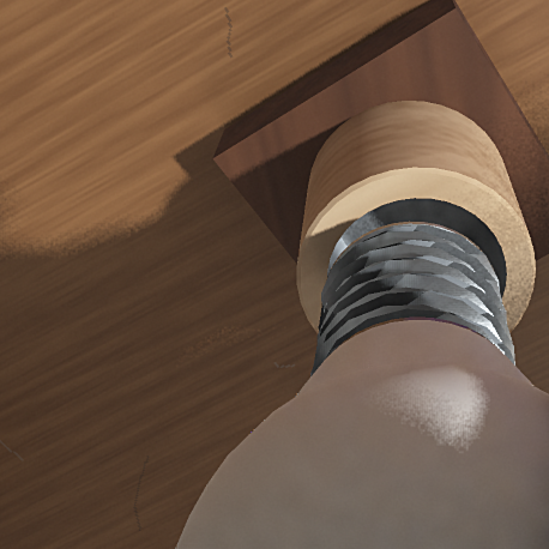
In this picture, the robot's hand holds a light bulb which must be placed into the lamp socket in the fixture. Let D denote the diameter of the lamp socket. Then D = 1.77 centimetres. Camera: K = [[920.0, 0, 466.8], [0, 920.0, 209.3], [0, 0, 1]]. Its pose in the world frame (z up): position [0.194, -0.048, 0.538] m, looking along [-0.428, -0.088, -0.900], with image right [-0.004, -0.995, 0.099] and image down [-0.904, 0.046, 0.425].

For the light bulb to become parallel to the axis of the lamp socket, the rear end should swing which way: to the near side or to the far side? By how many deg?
near side, 1.1°
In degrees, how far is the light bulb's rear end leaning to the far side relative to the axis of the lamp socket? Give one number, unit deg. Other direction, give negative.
1.1
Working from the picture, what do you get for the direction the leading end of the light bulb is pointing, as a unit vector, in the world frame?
[0.02, -0.03, -1.00]
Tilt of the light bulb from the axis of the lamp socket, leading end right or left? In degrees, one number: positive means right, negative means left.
1.6
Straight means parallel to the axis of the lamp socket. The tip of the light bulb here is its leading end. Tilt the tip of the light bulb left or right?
Left
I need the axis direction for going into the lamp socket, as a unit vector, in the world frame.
[0.00, 0.00, -1.00]
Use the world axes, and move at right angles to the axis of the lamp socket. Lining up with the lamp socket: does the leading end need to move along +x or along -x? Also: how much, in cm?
-x, 0.1 cm
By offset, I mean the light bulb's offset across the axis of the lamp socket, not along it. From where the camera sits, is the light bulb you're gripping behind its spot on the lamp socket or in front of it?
In front
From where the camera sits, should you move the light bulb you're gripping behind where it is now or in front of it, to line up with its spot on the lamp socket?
Behind
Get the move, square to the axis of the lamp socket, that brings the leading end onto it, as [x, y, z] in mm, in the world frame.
[-0.7, -0.7, 0.0]
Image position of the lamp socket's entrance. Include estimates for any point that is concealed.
(417, 279)
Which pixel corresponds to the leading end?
(412, 296)
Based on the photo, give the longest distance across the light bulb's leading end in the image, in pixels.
163 px
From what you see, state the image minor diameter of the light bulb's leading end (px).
139 px
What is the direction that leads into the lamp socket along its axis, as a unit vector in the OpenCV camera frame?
[-0.10, -0.43, 0.90]
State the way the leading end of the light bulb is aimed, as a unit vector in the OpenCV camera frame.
[-0.07, -0.44, 0.89]
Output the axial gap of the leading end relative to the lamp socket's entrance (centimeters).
0.4 cm
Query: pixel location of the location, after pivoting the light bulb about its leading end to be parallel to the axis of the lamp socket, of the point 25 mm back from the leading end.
(428, 479)
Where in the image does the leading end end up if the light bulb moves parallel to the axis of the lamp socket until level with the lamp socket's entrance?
(410, 273)
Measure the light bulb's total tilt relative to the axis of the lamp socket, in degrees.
2.0°
